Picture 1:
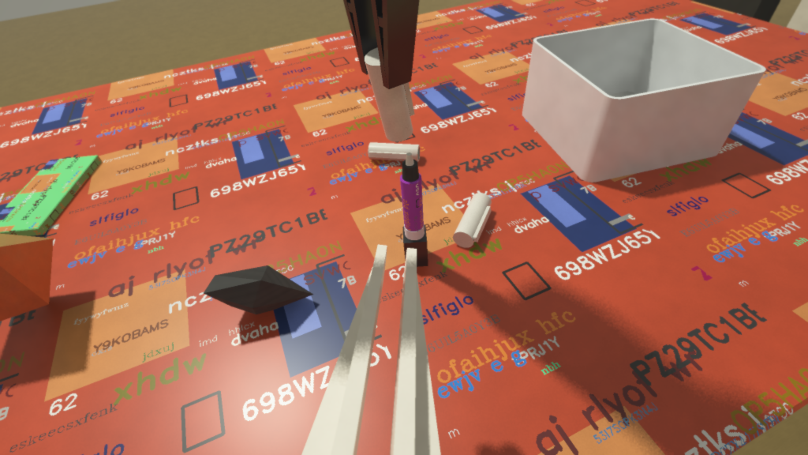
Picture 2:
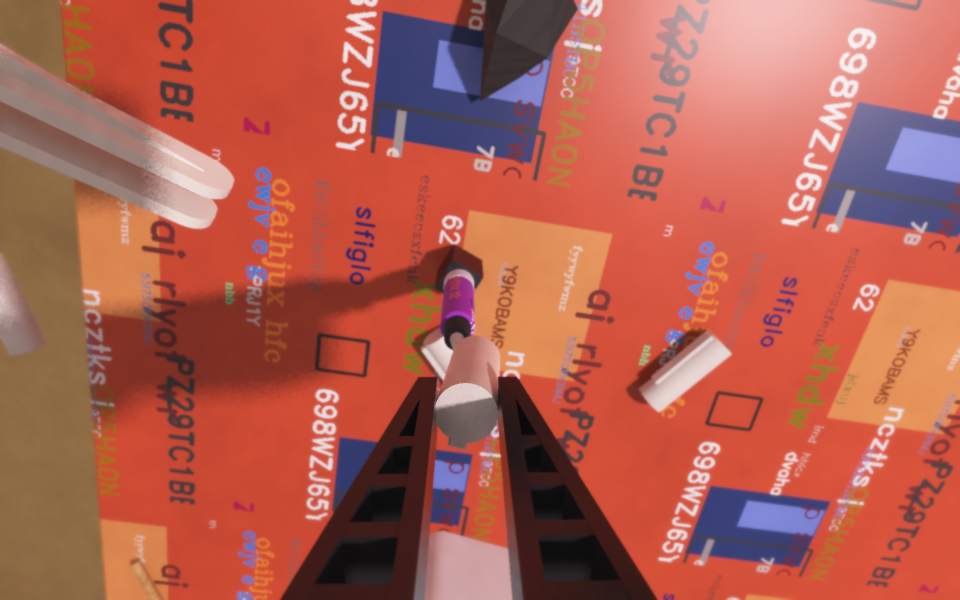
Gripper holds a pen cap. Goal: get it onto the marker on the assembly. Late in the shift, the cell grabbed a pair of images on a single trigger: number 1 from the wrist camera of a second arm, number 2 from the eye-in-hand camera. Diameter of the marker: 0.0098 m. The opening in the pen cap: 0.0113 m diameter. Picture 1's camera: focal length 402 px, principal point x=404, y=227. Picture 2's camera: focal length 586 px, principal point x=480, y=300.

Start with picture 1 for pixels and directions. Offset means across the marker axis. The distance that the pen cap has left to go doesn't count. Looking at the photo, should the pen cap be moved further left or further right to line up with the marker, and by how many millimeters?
Further right, 4 mm
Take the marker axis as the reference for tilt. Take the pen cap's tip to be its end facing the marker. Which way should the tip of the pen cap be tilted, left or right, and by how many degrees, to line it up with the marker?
Left, 7 degrees
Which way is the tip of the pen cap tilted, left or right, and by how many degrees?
Right, 7 degrees
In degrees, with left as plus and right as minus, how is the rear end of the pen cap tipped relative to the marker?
+7°
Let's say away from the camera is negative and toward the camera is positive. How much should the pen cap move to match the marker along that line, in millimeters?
+5 mm
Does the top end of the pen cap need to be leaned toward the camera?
No
